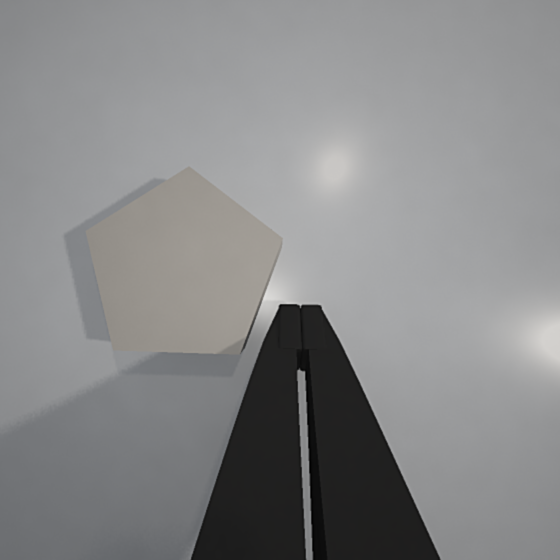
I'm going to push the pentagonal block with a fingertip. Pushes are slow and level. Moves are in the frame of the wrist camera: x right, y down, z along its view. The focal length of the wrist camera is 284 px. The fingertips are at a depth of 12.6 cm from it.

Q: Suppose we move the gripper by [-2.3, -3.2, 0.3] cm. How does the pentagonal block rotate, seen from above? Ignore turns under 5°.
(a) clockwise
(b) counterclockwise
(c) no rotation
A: b
